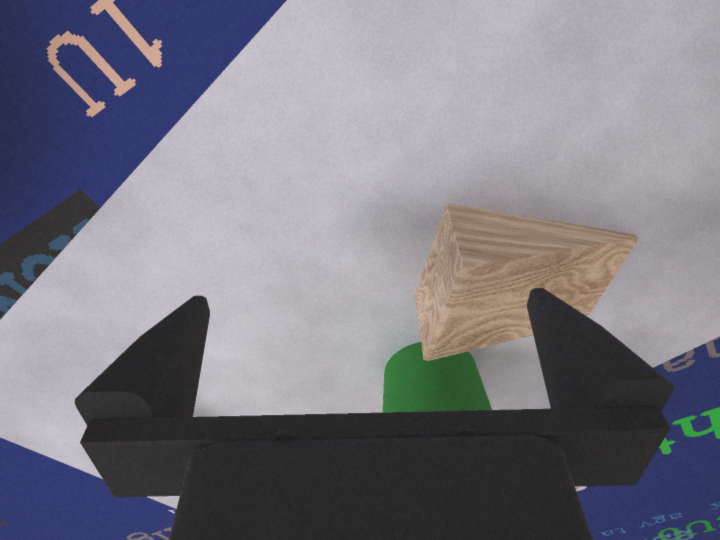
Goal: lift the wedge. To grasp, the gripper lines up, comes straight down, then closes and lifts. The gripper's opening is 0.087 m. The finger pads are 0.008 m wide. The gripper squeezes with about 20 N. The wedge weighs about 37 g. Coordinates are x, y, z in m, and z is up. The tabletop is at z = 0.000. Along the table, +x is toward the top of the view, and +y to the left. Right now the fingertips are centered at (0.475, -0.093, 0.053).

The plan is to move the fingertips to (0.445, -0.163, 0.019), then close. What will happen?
A finger hits the wedge on the way in.

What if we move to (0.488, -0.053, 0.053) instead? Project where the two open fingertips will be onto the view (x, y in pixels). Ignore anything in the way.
(44, 271) and (384, 263)

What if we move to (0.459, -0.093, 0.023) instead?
(235, 279) and (495, 274)
